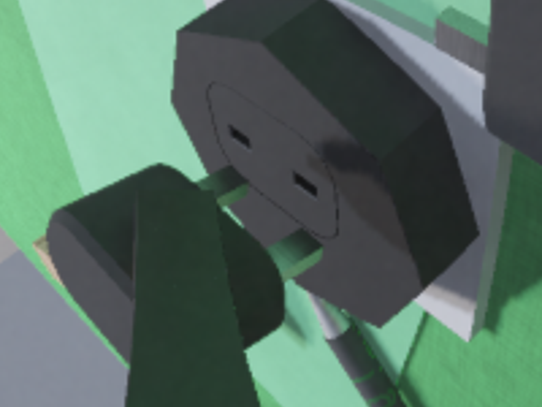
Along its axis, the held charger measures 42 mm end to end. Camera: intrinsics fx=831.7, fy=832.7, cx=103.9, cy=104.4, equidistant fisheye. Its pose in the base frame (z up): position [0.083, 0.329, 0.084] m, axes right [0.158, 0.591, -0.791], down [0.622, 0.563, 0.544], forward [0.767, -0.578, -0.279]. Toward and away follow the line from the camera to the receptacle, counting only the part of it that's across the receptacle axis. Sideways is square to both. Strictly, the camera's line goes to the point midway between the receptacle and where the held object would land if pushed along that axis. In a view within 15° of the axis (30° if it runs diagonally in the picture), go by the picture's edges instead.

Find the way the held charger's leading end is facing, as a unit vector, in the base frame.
[0.26, 0.04, -0.97]
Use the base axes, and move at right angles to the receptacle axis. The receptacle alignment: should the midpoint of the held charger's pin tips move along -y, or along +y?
-y
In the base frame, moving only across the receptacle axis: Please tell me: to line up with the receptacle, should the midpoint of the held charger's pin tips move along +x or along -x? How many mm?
+x, 11.7 mm
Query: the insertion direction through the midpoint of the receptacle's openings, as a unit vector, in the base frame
[0.00, 0.00, -1.00]
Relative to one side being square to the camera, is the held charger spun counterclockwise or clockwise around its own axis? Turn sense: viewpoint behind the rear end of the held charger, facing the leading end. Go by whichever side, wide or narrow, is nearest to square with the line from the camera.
Counterclockwise
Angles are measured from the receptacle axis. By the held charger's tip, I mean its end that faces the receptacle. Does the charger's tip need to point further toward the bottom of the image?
No
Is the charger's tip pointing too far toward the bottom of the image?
Yes
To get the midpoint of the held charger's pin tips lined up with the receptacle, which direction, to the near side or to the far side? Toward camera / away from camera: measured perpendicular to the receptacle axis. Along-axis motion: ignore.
Far side
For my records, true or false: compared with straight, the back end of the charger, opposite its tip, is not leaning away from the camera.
True
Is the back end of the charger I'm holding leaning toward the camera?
Yes.
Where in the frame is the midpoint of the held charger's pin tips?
(275, 209)
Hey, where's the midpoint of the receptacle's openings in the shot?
(271, 161)
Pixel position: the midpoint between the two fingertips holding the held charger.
(168, 256)
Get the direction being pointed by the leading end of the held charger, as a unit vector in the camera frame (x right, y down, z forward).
[0.83, -0.34, 0.44]
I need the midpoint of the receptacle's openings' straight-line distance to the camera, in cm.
19.0 cm
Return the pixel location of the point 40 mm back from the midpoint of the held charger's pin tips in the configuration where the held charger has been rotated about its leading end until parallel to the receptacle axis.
(119, 332)
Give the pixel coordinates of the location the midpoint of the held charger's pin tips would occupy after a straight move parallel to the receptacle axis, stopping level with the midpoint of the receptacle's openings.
(320, 172)
